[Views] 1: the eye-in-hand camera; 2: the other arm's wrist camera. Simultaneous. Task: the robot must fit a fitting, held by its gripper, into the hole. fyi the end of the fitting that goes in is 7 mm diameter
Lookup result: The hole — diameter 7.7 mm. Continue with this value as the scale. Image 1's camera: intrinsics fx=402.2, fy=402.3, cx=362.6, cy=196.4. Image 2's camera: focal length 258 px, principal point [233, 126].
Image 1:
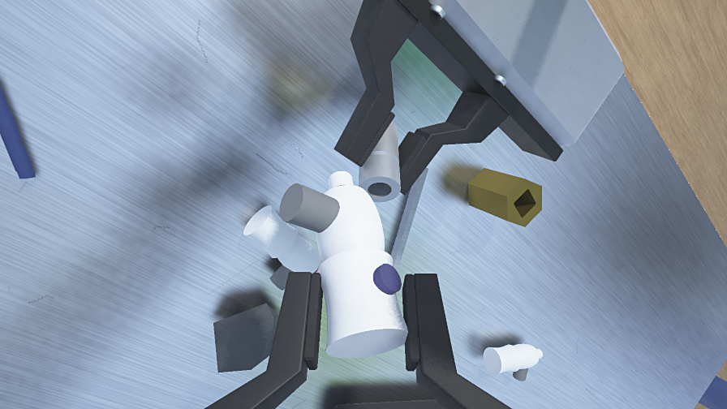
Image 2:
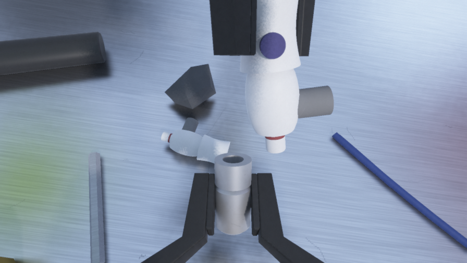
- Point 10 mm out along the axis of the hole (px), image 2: [233, 132]
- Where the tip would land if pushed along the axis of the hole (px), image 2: [275, 157]

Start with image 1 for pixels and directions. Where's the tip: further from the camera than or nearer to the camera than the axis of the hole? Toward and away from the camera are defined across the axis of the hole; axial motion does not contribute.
Nearer

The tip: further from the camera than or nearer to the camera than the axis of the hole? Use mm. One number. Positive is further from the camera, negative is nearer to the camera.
-10
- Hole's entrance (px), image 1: [379, 190]
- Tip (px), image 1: [340, 178]
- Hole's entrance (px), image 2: [233, 159]
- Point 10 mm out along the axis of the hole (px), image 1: [380, 215]
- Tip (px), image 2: [275, 149]
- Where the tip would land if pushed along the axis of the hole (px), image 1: [340, 169]

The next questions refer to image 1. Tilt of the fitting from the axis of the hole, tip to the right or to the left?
Left

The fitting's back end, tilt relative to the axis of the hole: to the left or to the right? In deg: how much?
10 deg right
